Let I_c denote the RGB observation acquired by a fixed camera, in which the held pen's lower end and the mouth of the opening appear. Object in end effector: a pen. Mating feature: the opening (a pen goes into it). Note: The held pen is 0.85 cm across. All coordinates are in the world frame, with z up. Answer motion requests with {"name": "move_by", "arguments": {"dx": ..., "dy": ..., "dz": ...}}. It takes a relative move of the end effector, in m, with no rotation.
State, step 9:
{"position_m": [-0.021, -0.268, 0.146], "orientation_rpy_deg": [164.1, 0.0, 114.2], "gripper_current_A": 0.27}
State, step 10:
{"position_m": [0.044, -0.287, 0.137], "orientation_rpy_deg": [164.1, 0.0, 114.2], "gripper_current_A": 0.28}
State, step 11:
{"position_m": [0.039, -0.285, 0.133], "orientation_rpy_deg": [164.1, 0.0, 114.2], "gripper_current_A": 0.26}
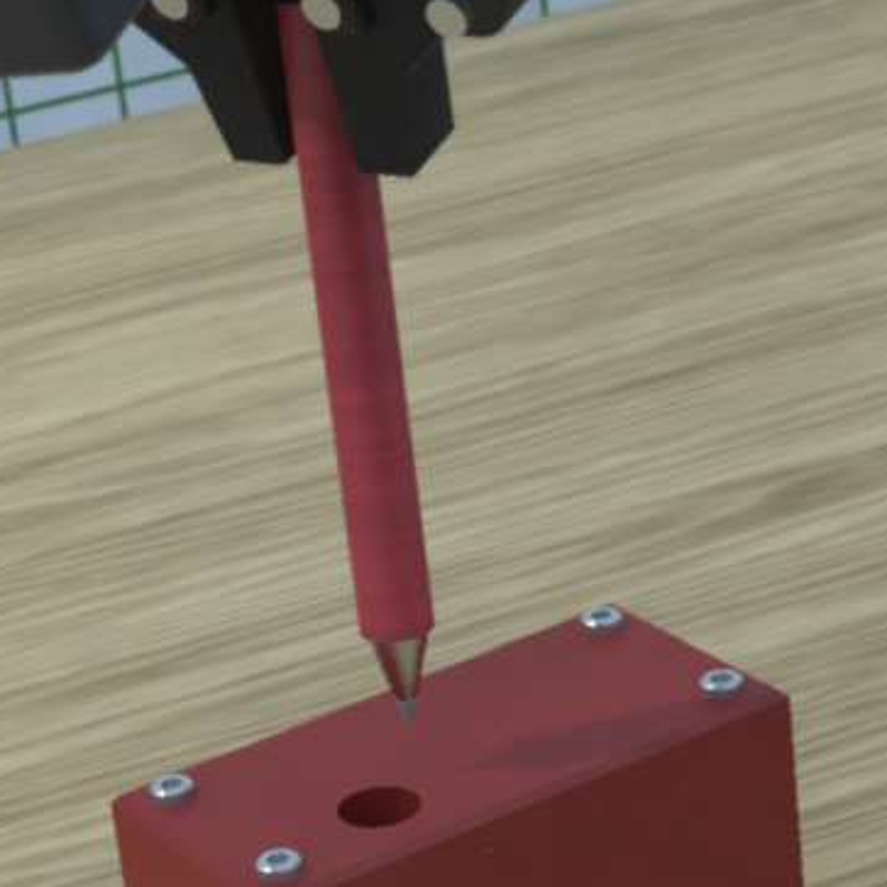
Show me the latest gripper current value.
0.26 A

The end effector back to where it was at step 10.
{"name": "move_by", "arguments": {"dx": 0.005, "dy": -0.002, "dz": 0.004}}
